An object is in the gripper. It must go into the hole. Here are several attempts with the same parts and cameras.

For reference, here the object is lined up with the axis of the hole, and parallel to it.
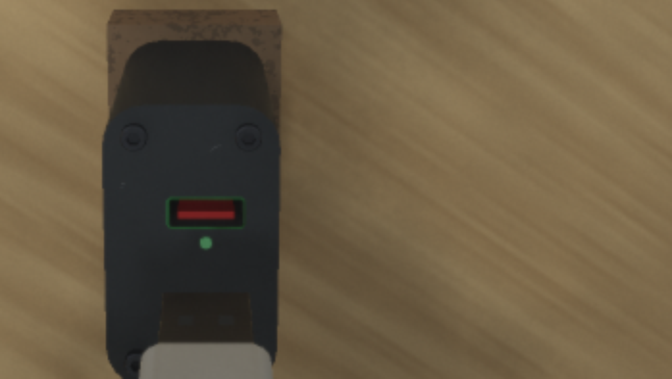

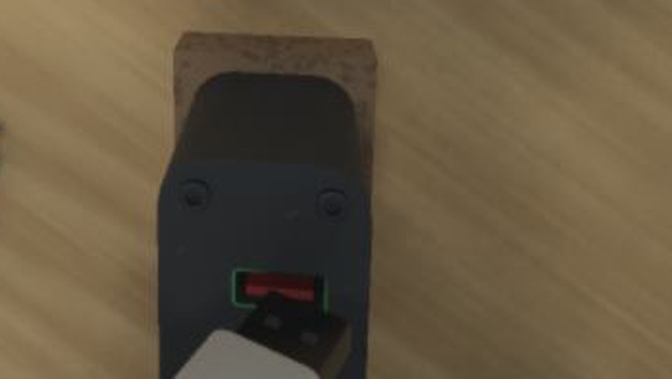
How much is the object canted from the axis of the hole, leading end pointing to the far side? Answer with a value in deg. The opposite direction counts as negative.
-1
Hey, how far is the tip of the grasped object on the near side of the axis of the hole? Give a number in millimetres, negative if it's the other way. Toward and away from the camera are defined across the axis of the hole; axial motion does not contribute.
-0.2
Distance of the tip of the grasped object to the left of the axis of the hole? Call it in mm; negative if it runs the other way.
-4.2
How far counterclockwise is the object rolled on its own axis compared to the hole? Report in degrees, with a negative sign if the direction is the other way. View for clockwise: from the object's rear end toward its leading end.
0

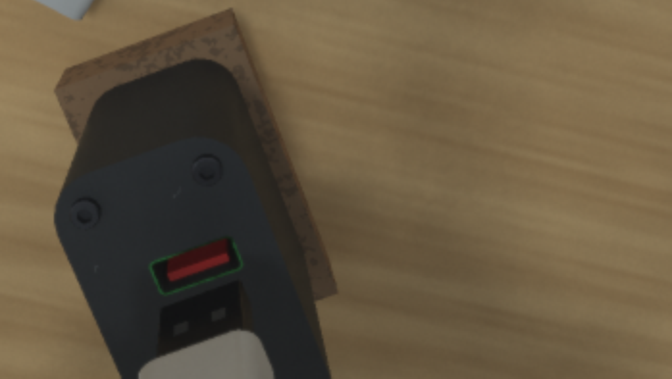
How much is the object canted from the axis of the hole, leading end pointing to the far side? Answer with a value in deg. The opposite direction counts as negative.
0
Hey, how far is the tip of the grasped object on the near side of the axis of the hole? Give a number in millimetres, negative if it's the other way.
-0.6
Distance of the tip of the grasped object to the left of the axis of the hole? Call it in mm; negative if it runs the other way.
-1.5
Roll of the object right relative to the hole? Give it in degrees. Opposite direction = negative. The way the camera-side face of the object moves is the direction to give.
-1

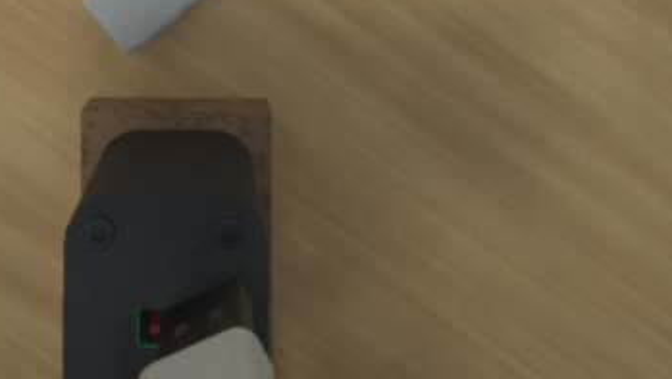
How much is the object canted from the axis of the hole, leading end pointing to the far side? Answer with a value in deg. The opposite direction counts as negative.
-9
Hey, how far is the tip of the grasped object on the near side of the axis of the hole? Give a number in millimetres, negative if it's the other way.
+6.4
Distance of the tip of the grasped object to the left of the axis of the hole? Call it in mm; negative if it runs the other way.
-3.3
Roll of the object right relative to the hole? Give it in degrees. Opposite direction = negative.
-26

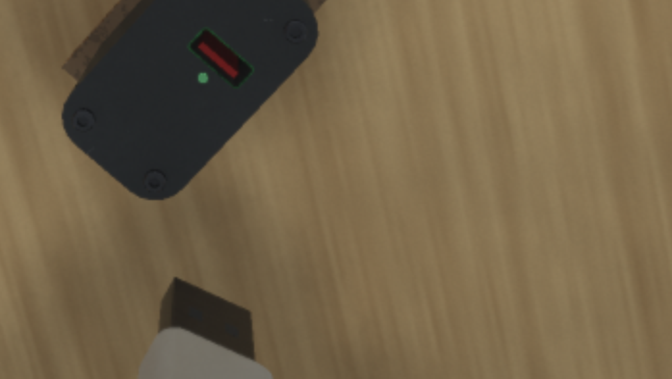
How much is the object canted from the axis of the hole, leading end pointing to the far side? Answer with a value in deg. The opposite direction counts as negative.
-2
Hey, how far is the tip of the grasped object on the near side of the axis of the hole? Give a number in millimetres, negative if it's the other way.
-20.5
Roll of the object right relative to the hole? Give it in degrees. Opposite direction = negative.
-15

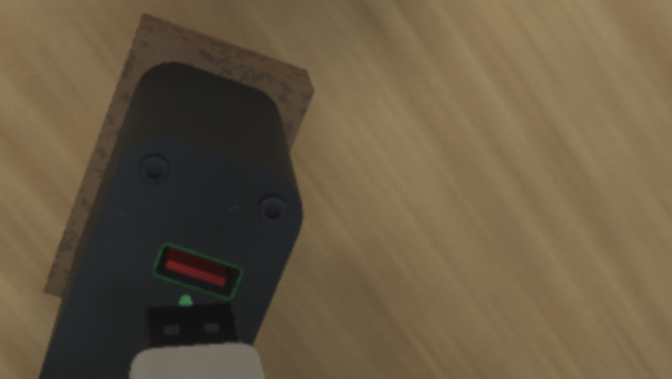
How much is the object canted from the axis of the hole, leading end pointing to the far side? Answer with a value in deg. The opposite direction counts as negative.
+6
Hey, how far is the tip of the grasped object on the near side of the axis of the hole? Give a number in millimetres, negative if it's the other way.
+1.0
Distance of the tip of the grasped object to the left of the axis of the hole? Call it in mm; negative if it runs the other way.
+1.1
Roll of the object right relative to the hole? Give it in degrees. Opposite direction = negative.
-20

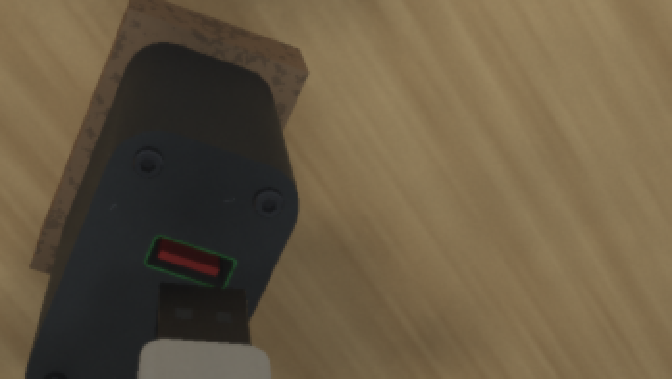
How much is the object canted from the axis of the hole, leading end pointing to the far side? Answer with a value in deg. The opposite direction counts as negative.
0
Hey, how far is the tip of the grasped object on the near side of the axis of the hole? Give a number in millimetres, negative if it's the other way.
+2.3
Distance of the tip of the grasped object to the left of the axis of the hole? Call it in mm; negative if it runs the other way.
-1.5
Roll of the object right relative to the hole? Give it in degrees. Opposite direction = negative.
-14

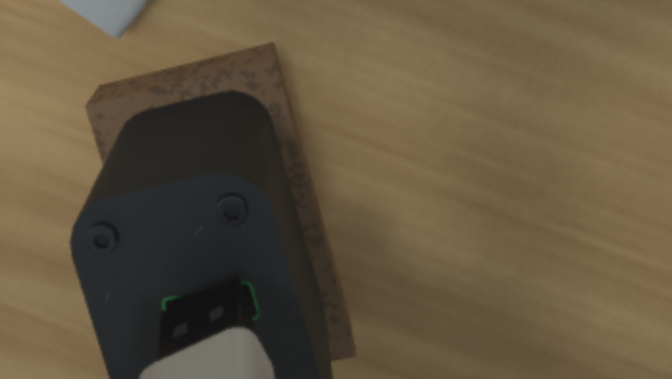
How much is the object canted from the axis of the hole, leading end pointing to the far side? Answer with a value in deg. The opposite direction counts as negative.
-2
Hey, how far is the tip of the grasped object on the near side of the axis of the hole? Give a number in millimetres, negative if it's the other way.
+2.3
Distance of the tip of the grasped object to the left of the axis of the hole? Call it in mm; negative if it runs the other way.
+0.7
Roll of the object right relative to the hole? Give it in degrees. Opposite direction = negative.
-11
